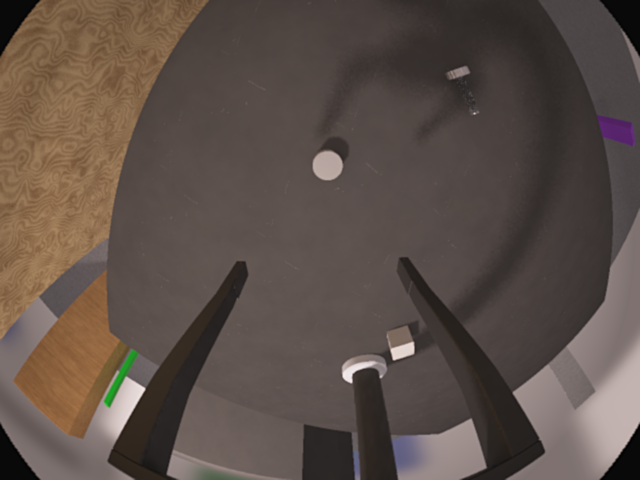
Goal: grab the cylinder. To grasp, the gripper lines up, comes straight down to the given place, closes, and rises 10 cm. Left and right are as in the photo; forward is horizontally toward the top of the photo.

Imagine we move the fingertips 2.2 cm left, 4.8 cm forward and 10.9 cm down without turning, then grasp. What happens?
The fingers miss it, and close on air.

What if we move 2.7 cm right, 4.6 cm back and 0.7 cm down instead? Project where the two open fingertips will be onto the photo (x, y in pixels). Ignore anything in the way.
(296, 315) and (416, 309)

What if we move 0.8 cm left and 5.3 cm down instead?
(255, 231) and (368, 228)
